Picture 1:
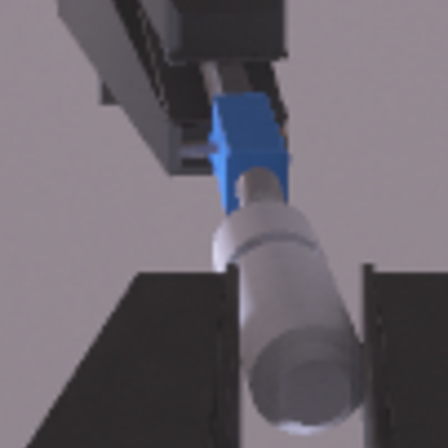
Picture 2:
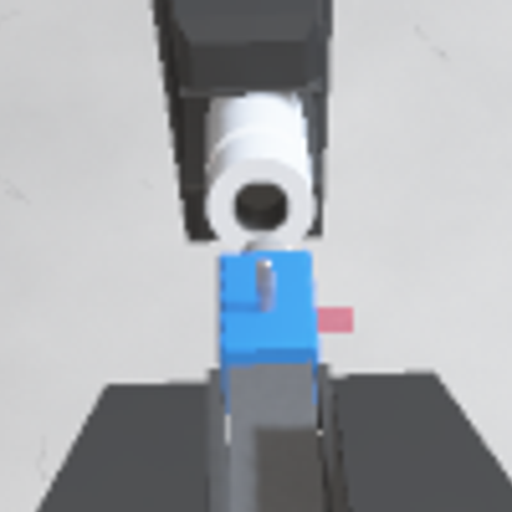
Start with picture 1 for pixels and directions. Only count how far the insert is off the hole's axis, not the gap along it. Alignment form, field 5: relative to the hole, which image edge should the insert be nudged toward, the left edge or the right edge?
Left edge
